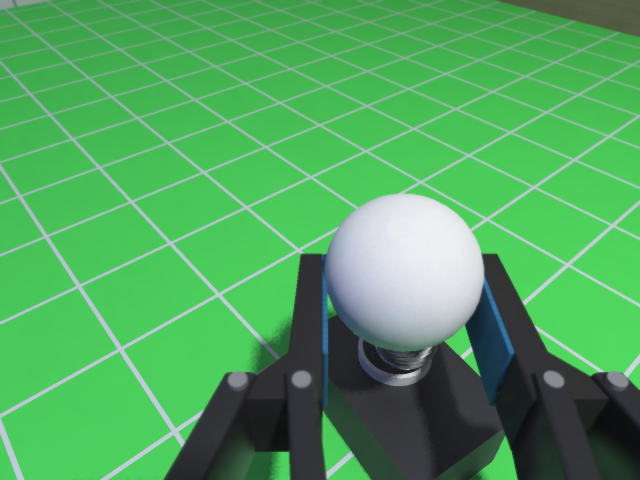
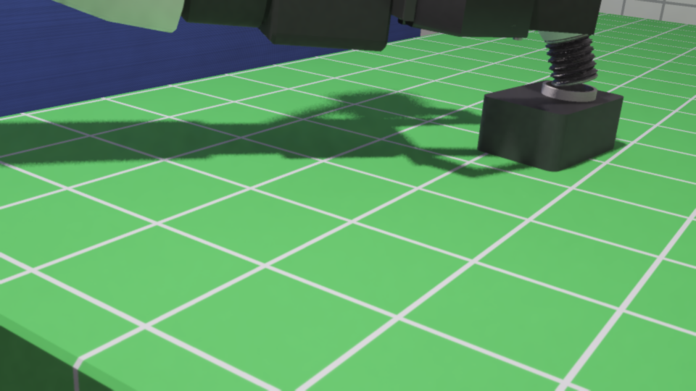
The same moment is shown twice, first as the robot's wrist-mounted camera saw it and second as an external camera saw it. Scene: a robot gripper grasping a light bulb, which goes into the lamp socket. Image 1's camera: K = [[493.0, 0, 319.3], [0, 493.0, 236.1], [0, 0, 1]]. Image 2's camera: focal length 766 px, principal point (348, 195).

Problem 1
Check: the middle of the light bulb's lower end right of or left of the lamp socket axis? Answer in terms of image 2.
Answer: Right

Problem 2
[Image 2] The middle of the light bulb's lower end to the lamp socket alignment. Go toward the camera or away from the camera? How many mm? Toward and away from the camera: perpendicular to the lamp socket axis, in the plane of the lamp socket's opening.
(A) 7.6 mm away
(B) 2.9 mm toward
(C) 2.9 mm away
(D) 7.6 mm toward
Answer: C

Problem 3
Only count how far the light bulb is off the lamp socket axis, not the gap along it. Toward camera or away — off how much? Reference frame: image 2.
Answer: 2.9 mm toward the camera.

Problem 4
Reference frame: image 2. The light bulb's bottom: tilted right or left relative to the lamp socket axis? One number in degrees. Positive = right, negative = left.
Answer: 18

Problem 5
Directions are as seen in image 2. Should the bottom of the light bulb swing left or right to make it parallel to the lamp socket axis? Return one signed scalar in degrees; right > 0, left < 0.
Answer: -18
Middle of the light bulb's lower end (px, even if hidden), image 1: (405, 339)
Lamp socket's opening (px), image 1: (395, 346)
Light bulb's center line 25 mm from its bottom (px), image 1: (404, 313)
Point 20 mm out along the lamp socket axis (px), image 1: (400, 313)
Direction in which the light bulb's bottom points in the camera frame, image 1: [0.16, 0.55, 0.82]
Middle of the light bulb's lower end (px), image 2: (574, 80)
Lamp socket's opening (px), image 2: (569, 86)
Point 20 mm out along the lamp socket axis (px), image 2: (575, 50)
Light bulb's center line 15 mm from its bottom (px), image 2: (570, 54)
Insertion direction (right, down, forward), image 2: [-0.07, 0.93, 0.35]
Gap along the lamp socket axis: 3.8 mm
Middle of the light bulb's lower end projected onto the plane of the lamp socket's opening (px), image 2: (573, 87)
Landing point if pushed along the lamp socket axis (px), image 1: (404, 345)
